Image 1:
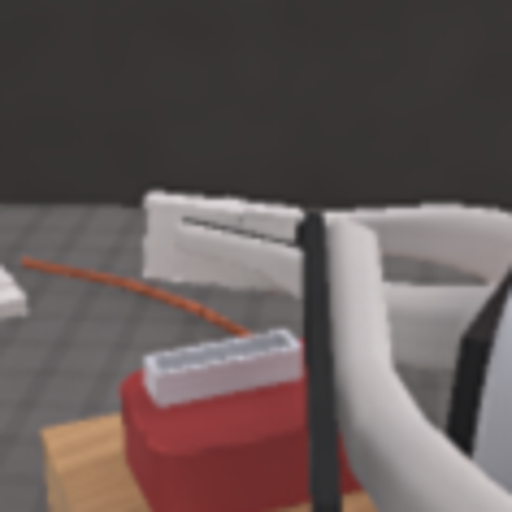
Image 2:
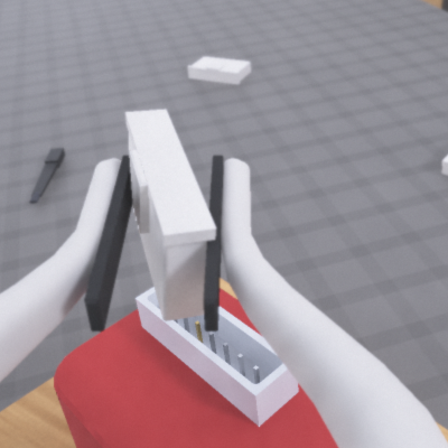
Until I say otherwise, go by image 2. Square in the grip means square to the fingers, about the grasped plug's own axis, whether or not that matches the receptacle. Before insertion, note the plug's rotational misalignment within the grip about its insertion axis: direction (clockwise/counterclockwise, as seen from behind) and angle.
Counterclockwise, 17°
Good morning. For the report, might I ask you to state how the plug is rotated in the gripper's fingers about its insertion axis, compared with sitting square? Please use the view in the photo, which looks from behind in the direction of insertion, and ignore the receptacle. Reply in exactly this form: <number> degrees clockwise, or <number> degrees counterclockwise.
17 degrees counterclockwise
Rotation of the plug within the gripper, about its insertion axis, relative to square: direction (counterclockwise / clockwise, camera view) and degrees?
counterclockwise, 17°
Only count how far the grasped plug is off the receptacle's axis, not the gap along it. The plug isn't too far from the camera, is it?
No, it isn't.
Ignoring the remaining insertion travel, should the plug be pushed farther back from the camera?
Yes.
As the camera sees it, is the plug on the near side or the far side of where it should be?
the near side
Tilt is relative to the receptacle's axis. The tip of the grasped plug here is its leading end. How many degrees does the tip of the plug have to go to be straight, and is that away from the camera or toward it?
5°, toward the camera
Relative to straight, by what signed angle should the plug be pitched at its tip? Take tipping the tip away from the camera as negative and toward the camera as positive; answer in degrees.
+5°
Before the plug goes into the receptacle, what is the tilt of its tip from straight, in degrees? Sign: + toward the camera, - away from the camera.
-5°
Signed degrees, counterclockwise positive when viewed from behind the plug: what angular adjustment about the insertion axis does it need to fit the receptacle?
+26
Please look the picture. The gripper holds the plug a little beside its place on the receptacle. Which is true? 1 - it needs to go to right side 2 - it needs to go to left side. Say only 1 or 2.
1
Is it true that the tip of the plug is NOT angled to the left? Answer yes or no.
no
